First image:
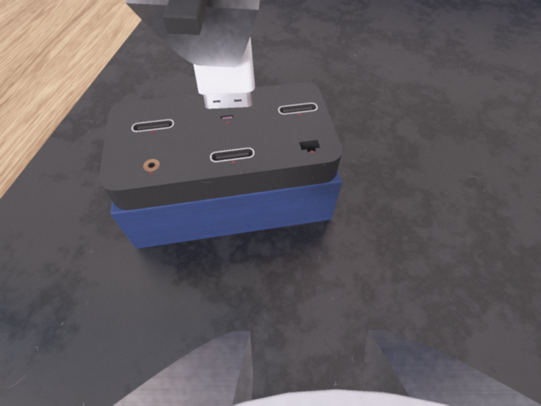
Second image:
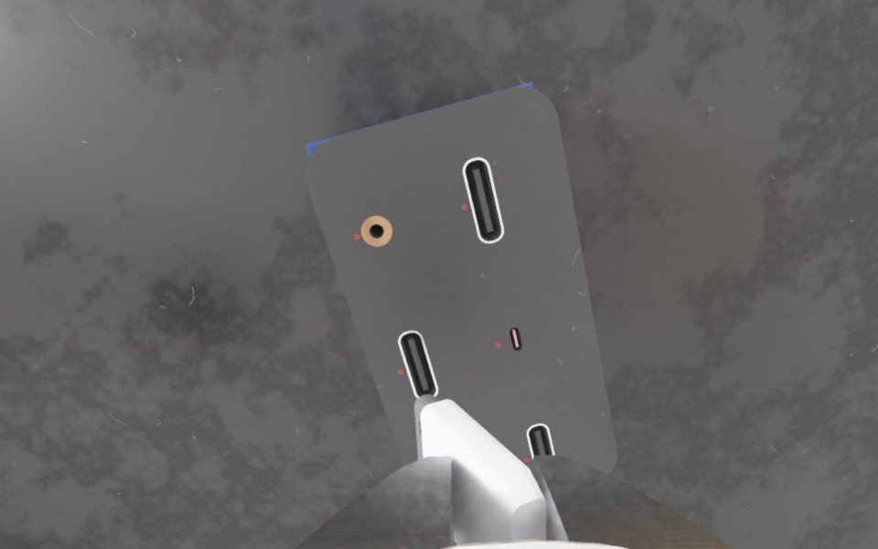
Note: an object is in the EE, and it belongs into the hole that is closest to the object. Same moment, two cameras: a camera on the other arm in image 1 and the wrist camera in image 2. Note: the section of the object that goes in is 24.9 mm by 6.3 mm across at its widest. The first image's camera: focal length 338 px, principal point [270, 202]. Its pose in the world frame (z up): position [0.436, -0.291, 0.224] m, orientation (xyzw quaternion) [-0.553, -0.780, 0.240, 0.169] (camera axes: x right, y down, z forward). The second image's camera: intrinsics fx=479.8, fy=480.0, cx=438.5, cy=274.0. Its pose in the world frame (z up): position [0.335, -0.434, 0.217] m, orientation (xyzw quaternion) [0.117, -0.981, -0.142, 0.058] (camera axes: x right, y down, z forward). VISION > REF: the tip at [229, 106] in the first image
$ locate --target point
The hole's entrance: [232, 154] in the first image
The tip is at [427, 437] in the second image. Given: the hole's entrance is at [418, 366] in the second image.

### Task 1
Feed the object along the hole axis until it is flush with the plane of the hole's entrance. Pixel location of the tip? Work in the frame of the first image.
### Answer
[235, 153]
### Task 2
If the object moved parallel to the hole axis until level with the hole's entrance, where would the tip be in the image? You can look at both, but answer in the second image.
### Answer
[421, 371]
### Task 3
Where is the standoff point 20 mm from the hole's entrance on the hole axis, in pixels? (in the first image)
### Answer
[228, 130]
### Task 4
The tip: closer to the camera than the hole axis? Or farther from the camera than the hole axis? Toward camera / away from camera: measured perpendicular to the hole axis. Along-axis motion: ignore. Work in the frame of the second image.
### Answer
Farther
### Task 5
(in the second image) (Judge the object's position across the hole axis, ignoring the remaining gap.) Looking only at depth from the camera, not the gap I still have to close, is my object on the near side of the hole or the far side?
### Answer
It's on the far side.
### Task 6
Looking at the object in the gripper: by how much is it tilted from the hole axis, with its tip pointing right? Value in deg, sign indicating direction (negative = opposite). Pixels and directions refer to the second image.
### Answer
-21.3
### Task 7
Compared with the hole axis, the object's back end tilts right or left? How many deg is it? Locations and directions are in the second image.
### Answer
21.3° right
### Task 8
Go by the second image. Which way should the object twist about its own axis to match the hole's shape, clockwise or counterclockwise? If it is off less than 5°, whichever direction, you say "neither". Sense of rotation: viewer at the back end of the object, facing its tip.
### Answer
Counterclockwise
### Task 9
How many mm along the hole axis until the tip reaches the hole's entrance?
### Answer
36.8 mm
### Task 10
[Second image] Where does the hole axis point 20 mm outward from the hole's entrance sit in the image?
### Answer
[421, 397]
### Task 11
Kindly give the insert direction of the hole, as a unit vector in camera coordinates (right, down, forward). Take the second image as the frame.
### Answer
[-0.08, -0.29, 0.95]
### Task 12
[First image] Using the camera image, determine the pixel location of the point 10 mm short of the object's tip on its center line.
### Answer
[226, 86]
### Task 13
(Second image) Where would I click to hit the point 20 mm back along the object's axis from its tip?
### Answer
[462, 477]
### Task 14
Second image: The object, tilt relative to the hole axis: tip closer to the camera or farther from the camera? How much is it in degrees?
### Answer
4.4° farther
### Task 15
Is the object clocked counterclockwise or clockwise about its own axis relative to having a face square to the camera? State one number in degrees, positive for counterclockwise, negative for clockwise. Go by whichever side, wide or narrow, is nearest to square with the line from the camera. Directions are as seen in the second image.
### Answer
-32.0
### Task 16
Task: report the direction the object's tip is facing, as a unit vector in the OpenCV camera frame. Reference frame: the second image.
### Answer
[-0.43, -0.17, 0.89]
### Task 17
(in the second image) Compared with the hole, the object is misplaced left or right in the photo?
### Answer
Right
